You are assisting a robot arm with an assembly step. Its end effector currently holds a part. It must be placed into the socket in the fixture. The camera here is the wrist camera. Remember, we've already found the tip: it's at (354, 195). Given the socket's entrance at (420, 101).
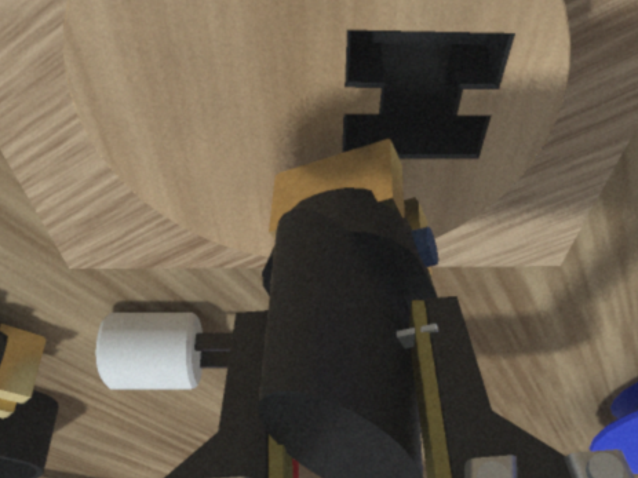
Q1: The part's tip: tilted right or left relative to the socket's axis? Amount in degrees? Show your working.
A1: Tip at (354, 195)
50 mm back along its center line: (352, 430)
If it were straight, that would be at (368, 432)
The difference has a component of 14.9 px left
At about 6.41 px/mm, that's 14.9 / 6.41 = 2.3 mm
Its back end leans asin(2.3 / 50) = 3° that way, so its tip points right
Final answer: 3° right

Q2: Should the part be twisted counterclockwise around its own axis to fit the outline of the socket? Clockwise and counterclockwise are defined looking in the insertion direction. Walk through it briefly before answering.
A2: Across its tip, its midline runs from (305, 209) to (407, 180)
Matched to the socket, that would run from (299, 193) to (409, 197)
So it's rolled about 25° counterclockwise
Final answer: No

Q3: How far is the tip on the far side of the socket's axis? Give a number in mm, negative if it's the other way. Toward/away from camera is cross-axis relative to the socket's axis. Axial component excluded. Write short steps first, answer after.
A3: Tip at (354, 195), socket at (420, 101)
Gap along the axis ≈ 6.4 mm
Pushed straight in, it lands at (353, 172)
Its miss has a component of 61.8 px farther from the camera
Scale that way ≈ 3.97 px/mm
Offset = 61.8 / 3.97 = 15.6 mm
Final answer: +15.6

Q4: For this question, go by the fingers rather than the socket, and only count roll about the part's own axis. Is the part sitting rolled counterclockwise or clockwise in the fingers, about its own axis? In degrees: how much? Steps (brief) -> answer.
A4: Across its tip, its midline runs from (305, 209) to (407, 180)
Square in the fingers, that would run from (299, 196) to (410, 194)
So it's rolled about 20° counterclockwise
Final answer: 20° counterclockwise

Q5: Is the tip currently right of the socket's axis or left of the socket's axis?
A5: Left

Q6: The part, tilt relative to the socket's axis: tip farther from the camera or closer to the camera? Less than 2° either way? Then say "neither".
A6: neither

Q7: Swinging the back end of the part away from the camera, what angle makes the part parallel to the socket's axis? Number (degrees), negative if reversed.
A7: +2

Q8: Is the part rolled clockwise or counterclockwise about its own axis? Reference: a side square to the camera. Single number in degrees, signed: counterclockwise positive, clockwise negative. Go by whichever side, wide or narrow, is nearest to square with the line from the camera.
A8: +23

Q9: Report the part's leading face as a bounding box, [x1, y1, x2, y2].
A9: [283, 142, 419, 239]

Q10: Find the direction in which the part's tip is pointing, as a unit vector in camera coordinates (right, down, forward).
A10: [0.00, -0.83, 0.55]

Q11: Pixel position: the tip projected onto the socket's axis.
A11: (423, 125)
